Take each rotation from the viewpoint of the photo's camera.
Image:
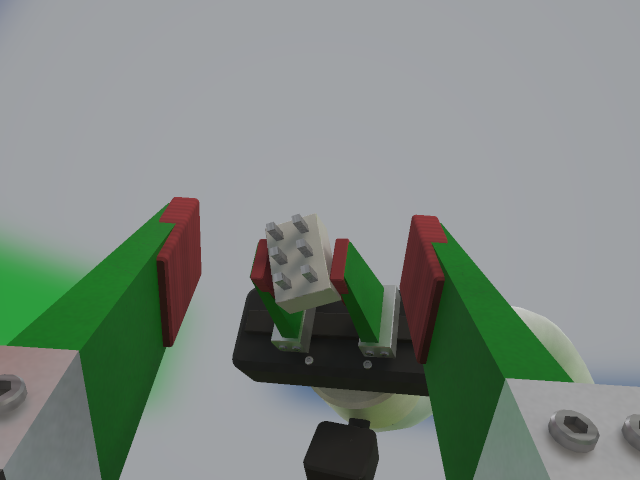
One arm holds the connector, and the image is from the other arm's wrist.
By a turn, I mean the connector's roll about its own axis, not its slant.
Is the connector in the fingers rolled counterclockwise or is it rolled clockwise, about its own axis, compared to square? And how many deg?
17 deg counterclockwise
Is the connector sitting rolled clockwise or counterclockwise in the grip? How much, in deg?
17 deg counterclockwise
